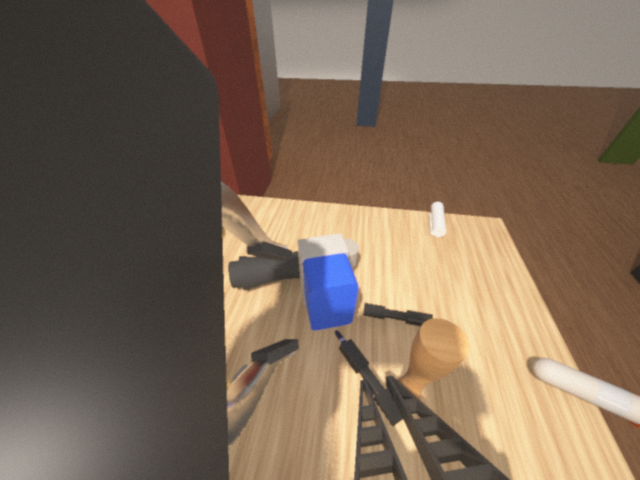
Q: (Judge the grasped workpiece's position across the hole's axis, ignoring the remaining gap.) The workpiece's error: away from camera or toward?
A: Away from the camera.

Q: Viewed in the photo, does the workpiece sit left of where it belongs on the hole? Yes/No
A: Yes

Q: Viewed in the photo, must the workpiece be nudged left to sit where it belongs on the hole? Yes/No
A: No

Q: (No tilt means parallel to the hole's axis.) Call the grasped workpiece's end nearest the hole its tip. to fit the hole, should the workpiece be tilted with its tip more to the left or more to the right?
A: right

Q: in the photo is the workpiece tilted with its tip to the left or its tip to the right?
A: left

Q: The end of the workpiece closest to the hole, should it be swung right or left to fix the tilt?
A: It should be swung right.
